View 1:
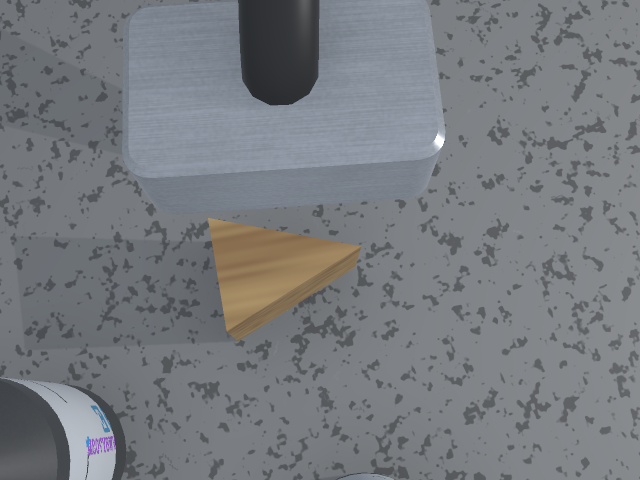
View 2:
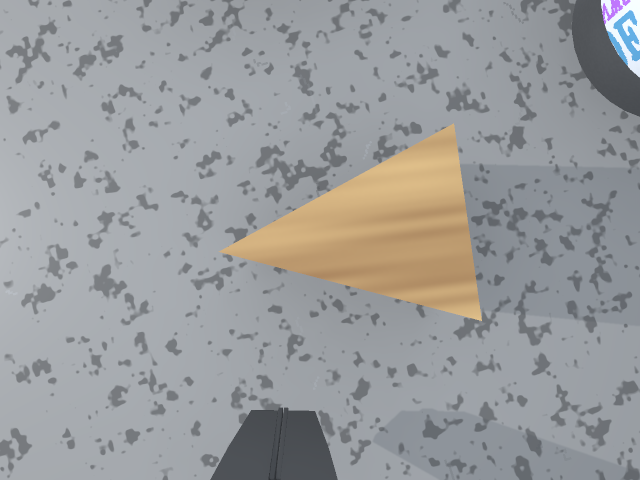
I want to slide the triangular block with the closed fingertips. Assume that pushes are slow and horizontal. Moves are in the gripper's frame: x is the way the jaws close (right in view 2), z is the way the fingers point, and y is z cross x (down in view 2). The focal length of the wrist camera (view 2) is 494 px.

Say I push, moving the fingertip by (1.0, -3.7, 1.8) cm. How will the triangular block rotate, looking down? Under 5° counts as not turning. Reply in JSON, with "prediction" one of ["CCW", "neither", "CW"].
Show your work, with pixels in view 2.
The push goes from (284, 423) to (329, 250).
In view 2, it goes mostly up.
The center of mass is at (375, 237).
The push's line passes left of the center of mass.
Pushing up, left of the center of mass, turns it clockwise.
Answer: {"prediction": "CW"}
